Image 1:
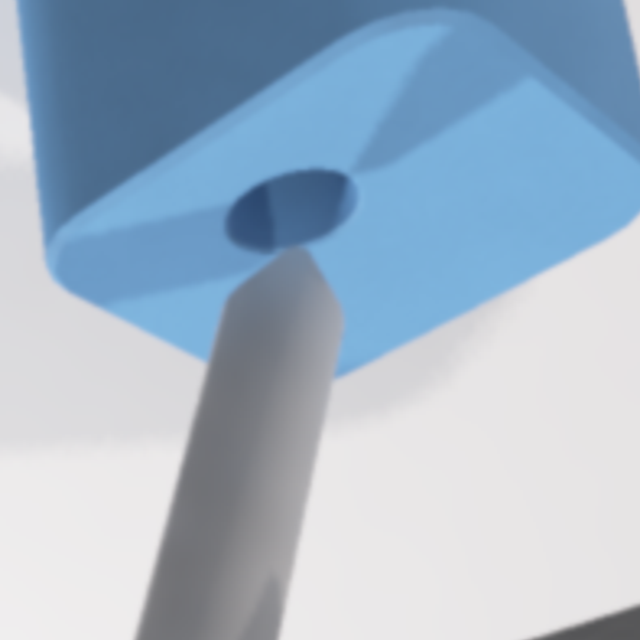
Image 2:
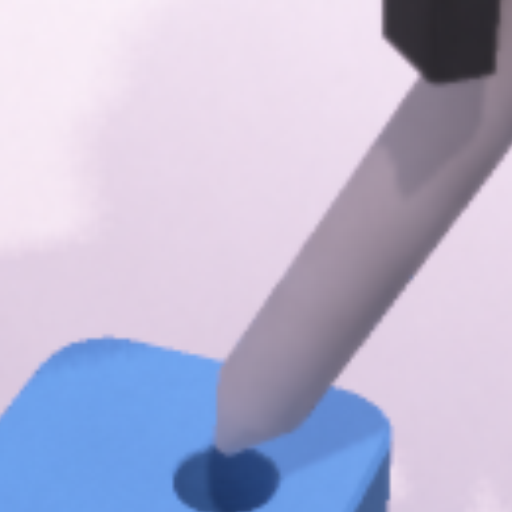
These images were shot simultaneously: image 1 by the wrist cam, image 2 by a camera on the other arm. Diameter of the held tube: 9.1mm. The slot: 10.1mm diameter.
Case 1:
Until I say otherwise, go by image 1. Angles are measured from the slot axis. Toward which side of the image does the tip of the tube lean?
Right

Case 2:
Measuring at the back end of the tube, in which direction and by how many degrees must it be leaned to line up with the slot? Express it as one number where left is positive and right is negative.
-12.7°

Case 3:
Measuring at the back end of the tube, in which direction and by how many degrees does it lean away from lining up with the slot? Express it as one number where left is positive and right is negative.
+12.7°

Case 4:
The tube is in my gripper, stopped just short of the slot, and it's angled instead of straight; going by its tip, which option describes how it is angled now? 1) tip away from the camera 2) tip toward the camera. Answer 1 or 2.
1

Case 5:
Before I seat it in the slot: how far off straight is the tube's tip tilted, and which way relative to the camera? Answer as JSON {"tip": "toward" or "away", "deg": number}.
{"tip": "away", "deg": 24.9}
